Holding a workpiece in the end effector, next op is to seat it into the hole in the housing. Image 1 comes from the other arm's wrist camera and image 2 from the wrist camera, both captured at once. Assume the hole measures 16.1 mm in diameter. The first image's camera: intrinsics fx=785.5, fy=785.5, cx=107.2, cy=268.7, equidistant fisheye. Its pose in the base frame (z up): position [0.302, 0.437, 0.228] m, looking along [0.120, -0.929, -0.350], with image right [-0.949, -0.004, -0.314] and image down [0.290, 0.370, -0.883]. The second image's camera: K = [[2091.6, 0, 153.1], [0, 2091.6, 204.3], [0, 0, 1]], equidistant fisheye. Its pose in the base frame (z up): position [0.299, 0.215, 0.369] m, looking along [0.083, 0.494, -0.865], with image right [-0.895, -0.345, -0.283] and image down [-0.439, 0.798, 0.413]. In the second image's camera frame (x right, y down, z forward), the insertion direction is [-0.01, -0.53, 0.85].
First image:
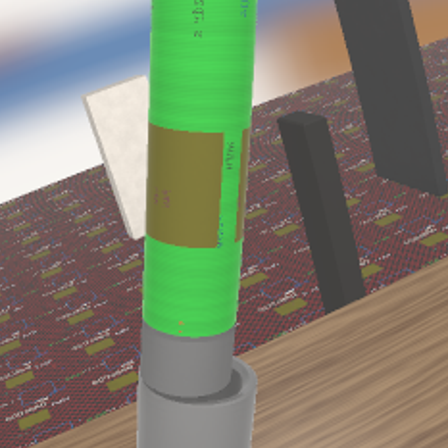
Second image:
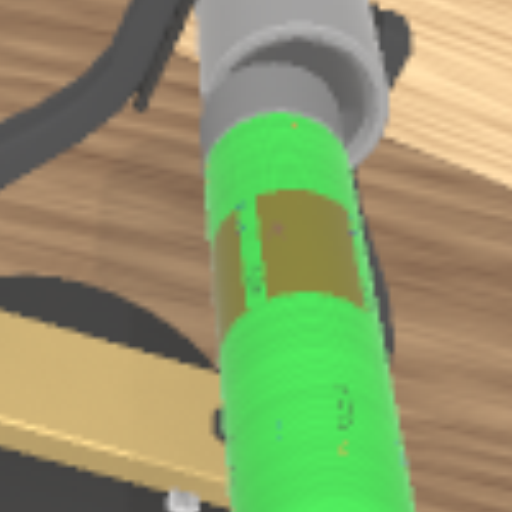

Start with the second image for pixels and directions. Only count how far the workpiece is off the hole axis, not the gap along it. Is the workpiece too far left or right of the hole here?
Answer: left

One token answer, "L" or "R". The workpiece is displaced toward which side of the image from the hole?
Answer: L

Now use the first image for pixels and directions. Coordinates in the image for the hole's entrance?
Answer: [198, 374]

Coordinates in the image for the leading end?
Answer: [185, 378]

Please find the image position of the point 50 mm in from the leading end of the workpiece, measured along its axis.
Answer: [201, 88]

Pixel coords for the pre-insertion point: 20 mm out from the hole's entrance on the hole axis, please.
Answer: [203, 269]

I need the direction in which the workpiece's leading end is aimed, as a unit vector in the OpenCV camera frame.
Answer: [-0.01, 0.93, 0.37]

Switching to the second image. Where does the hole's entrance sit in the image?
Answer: [296, 109]

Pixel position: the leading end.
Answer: [269, 120]

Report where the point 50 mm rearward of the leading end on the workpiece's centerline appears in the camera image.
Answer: [306, 394]

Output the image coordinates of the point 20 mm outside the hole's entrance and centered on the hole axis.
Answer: [310, 204]

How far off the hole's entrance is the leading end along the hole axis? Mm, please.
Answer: 0.5 mm

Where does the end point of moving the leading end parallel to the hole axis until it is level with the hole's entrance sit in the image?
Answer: [269, 117]

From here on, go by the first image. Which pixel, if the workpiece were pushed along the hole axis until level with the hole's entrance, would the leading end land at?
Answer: [185, 380]
